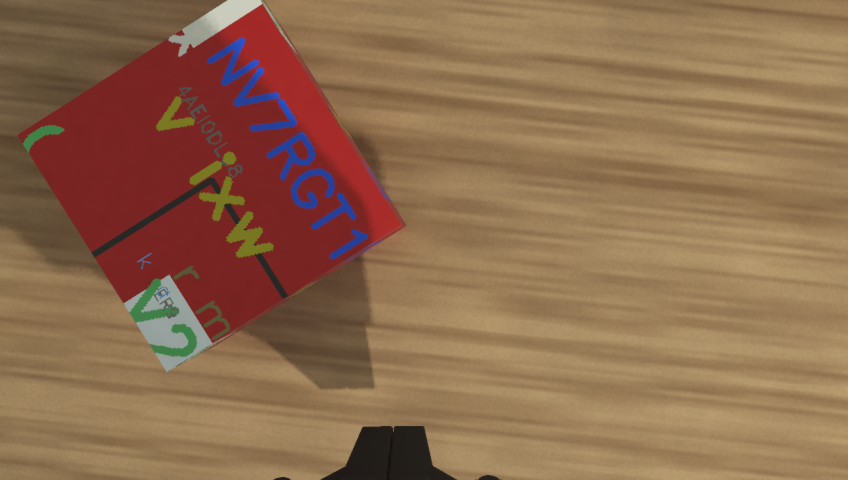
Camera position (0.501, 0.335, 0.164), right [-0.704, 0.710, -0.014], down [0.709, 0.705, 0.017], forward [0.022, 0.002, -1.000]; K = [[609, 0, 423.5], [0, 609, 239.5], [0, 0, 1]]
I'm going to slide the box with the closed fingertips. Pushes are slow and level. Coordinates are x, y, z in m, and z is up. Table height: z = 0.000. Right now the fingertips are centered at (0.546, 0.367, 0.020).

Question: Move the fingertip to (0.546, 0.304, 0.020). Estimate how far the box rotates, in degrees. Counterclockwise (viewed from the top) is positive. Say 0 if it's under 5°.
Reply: -28

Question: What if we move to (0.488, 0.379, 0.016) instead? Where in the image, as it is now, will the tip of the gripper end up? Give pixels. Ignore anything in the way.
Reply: (599, 318)
